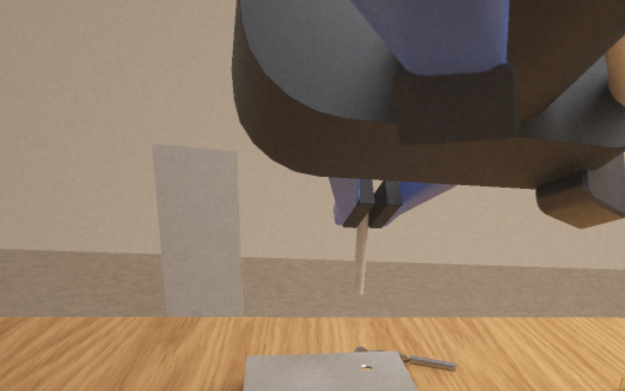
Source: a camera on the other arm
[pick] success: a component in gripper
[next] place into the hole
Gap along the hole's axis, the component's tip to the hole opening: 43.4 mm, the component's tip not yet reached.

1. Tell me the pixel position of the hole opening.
(366, 367)
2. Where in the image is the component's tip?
(357, 293)
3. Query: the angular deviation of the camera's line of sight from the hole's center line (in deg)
67
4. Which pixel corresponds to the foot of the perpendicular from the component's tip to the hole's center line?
(368, 296)
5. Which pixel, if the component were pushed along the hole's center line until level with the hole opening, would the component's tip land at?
(356, 363)
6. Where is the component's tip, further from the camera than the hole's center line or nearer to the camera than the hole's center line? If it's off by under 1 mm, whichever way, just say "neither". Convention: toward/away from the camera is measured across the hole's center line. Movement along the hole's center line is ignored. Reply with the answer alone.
Further
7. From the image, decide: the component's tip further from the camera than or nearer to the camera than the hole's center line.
Further
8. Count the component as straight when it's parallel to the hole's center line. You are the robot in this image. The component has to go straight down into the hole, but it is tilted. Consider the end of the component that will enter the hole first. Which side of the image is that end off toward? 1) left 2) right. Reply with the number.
1
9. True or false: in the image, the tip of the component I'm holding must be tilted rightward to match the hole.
True
